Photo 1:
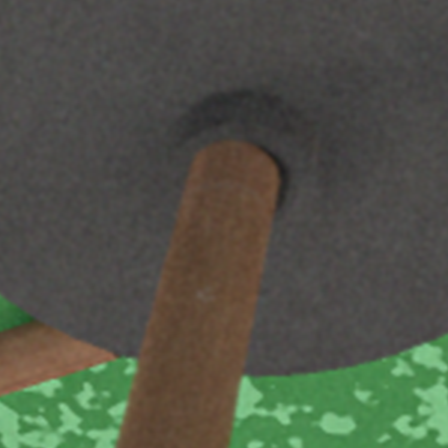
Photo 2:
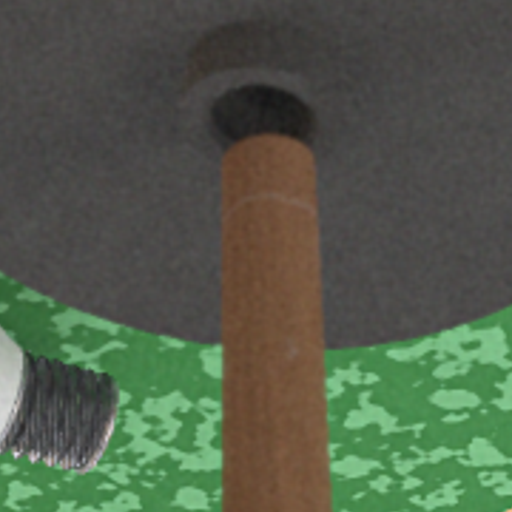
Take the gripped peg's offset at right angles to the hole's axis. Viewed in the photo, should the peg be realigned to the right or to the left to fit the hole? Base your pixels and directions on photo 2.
Left

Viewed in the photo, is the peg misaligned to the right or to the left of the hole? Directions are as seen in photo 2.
Right

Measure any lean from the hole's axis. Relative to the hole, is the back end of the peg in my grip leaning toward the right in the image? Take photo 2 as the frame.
Yes

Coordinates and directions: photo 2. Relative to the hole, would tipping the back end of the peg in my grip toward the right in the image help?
No

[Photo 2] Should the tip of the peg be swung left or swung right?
It should be swung right.

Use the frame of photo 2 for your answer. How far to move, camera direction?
3 mm toward the camera.

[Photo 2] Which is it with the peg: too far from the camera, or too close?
Too far from the camera, 3 mm.
